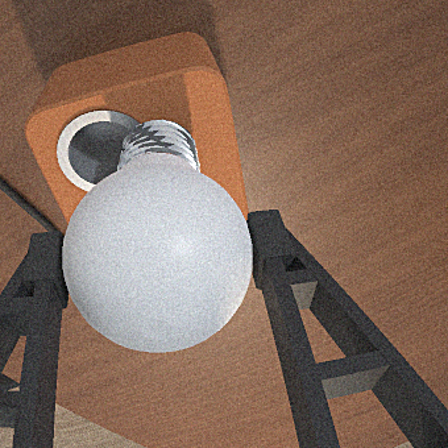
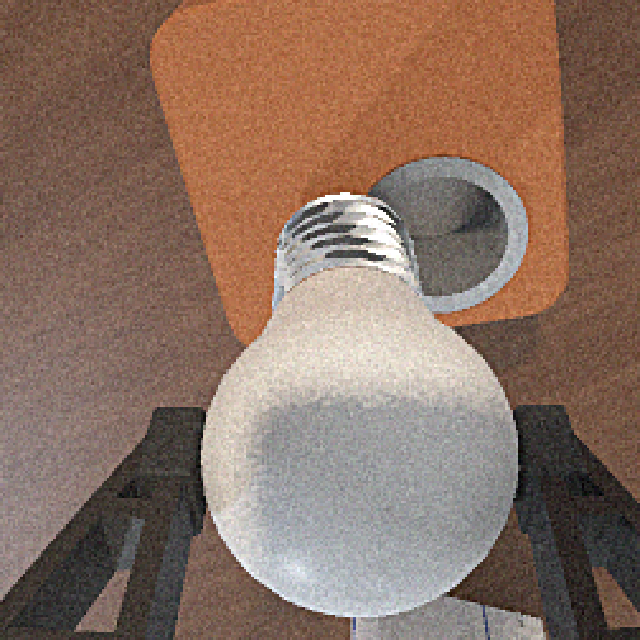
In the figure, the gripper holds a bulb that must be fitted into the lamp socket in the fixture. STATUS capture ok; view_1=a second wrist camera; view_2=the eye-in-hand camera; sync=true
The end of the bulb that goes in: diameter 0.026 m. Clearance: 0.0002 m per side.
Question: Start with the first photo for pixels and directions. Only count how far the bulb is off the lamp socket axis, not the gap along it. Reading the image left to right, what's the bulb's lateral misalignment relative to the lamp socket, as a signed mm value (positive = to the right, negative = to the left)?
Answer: +18 mm
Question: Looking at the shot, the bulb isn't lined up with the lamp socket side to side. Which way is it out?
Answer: Right
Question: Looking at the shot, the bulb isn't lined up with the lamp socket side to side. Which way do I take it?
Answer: Left
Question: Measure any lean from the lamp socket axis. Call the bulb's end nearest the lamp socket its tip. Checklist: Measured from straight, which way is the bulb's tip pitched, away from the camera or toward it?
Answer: The tip is pitched 4° away from the camera.
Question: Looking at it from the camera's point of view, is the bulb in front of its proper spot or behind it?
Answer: front
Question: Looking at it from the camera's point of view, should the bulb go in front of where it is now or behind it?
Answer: behind
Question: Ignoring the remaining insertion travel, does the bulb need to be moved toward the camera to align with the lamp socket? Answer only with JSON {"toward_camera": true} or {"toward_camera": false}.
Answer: {"toward_camera": false}
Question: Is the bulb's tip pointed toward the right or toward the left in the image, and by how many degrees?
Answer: Toward the right, 2°
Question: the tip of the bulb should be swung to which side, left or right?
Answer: left
